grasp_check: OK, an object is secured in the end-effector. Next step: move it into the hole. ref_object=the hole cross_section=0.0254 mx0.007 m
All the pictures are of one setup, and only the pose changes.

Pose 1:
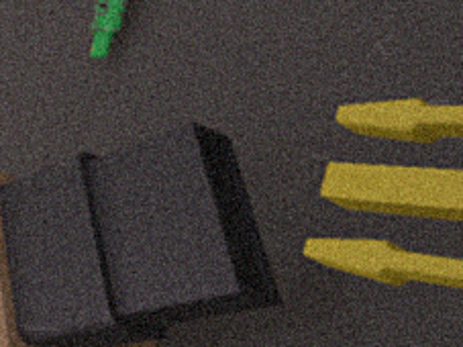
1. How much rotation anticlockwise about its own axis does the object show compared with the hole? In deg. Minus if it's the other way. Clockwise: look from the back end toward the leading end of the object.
-4.1
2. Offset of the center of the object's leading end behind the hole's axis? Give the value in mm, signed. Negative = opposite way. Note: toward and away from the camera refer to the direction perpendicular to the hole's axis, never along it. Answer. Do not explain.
-2.0
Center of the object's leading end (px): (334, 185)

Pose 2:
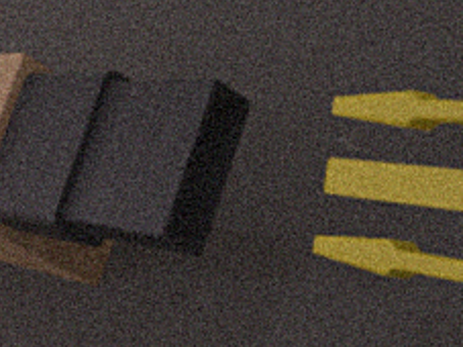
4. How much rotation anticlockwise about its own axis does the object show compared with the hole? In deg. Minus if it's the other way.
+17.2
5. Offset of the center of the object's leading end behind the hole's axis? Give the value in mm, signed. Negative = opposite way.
-3.2
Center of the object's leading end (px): (337, 176)

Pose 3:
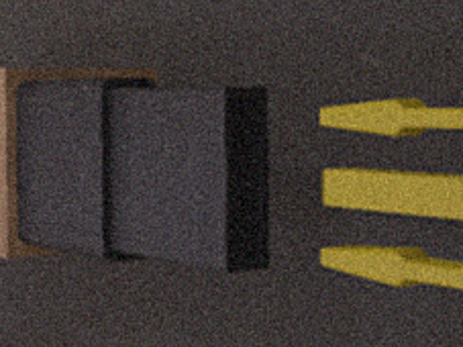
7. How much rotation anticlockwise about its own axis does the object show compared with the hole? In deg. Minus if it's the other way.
0.0
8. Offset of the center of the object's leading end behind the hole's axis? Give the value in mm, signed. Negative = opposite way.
0.0
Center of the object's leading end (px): (334, 186)

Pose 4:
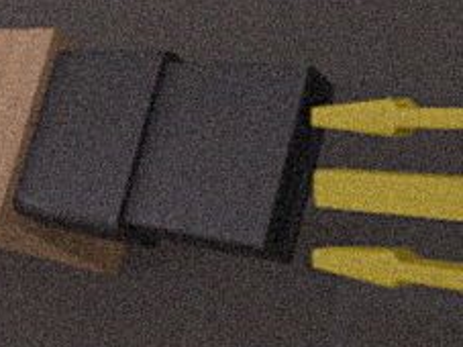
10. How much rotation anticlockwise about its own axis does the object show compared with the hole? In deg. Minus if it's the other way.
+22.0
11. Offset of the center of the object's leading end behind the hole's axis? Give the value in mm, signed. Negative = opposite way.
-4.3
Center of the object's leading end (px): (324, 186)

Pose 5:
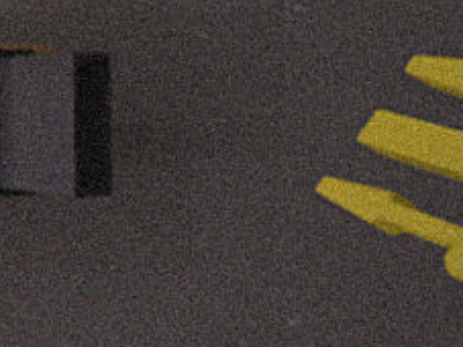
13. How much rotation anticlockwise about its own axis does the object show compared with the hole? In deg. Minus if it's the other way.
-24.3
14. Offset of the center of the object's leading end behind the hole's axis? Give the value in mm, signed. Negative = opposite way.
-0.6
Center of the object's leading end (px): (378, 132)

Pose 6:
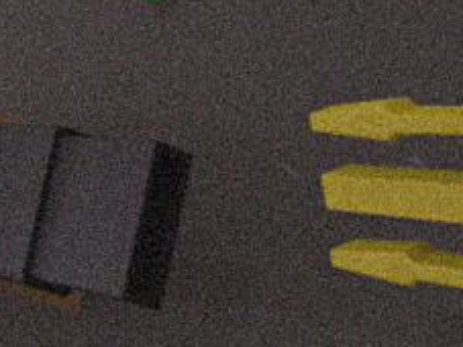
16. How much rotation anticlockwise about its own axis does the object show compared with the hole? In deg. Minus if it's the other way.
+29.6
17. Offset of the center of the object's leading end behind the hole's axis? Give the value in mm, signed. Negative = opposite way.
-3.3
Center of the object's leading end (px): (334, 185)
